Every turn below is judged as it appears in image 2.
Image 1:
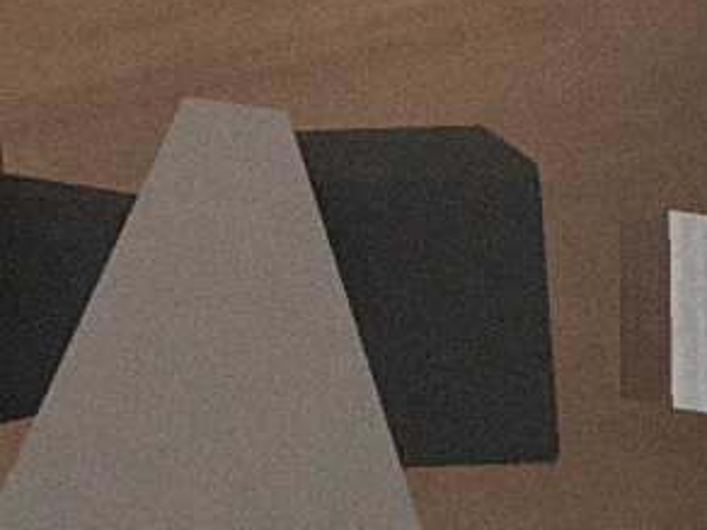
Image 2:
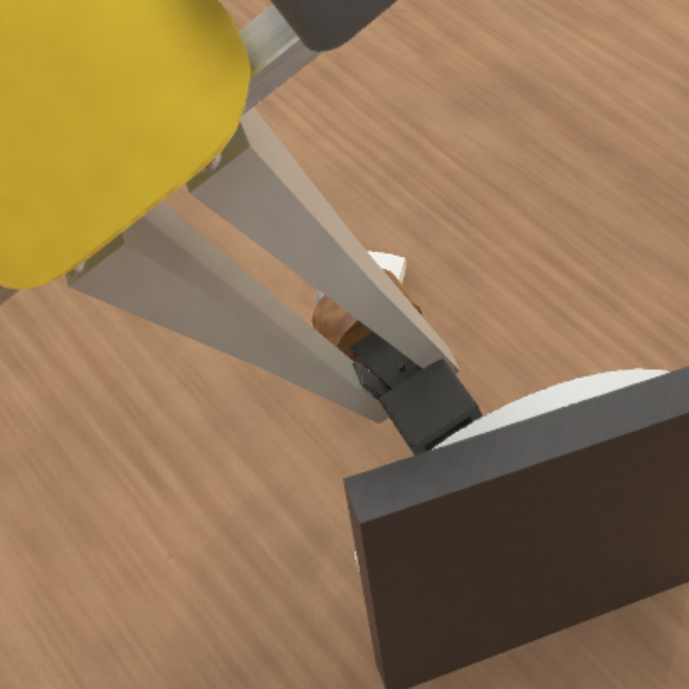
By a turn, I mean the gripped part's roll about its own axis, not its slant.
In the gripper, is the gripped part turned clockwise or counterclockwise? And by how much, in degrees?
Clockwise, 14°
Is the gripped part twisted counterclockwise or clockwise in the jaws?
Clockwise
